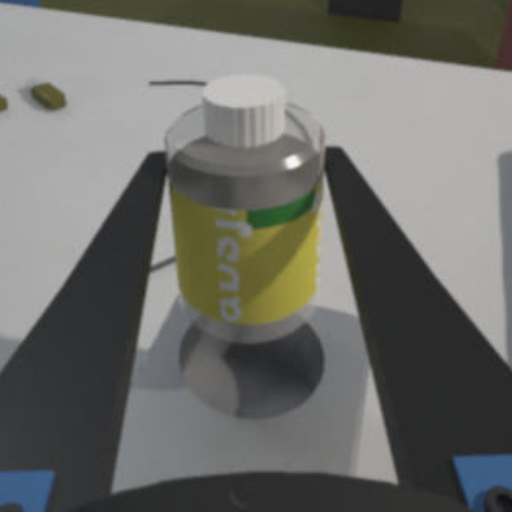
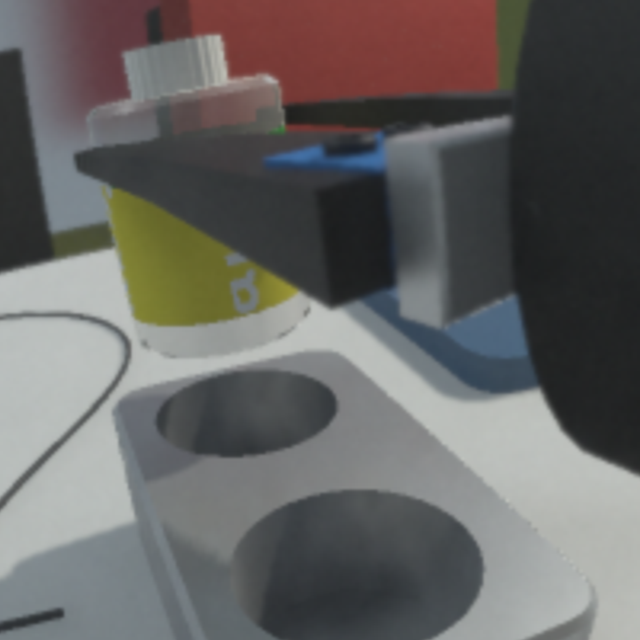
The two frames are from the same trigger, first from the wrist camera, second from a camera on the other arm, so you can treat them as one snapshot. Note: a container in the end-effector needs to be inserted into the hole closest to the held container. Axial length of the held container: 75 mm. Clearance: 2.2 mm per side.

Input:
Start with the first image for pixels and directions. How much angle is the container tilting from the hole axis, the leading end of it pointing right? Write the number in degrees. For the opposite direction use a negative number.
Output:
+3
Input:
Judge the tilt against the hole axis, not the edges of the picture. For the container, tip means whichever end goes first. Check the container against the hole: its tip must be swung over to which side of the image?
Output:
Left
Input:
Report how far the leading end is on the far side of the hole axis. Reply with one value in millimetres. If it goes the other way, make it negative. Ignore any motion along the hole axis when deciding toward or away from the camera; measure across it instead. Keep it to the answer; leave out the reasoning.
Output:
+3
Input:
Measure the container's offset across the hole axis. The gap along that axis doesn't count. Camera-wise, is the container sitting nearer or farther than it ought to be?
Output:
farther
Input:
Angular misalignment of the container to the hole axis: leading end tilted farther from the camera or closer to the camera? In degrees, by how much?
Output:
2 degrees closer
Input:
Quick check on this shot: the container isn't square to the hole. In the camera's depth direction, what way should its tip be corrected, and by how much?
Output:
Away from the camera, 2°
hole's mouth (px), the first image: (251, 353)
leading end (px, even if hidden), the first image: (249, 293)
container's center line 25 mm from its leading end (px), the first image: (247, 233)
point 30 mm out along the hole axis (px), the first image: (255, 290)
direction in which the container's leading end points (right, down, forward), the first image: [0.02, 0.89, 0.45]
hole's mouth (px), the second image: (246, 408)
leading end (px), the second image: (224, 324)
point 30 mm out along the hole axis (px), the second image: (235, 308)
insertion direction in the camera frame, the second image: [0.07, 0.83, 0.55]
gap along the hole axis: 25 mm
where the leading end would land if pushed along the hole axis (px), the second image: (234, 406)
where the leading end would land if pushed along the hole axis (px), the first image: (246, 345)
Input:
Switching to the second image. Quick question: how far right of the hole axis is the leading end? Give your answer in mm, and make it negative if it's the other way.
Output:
-3
